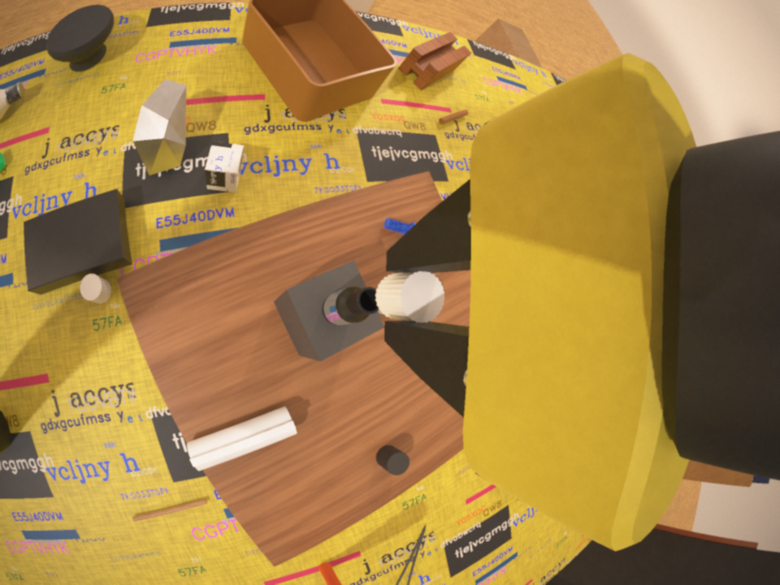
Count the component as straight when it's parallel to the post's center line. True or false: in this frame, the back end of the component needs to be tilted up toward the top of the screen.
True
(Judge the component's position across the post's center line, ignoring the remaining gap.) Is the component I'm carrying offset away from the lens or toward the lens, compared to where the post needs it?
It's offset away from the lens.
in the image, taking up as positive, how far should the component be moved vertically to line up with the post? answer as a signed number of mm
+1.3 mm
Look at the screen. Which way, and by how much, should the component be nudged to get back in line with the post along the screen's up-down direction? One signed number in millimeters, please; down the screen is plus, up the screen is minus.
-1.3 mm
